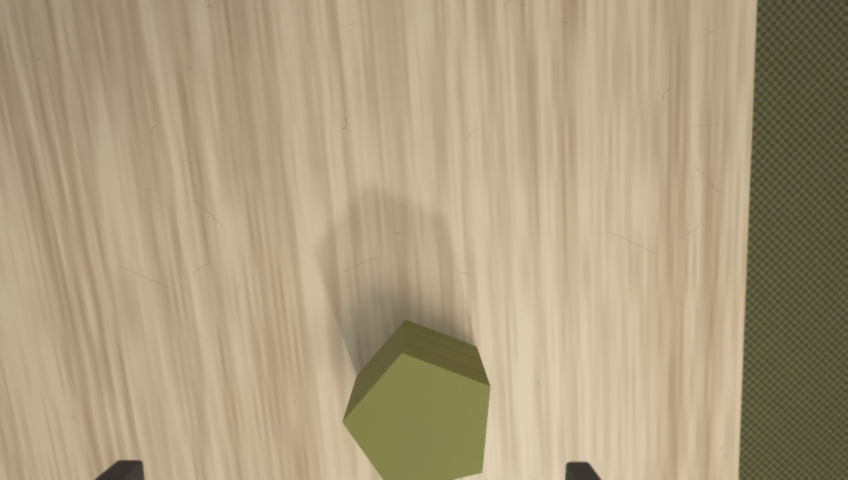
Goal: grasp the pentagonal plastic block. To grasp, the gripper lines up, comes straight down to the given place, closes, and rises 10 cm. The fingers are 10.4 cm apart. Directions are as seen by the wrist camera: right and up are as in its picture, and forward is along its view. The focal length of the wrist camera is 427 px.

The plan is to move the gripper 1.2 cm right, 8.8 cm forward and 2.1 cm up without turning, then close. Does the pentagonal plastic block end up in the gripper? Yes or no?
No
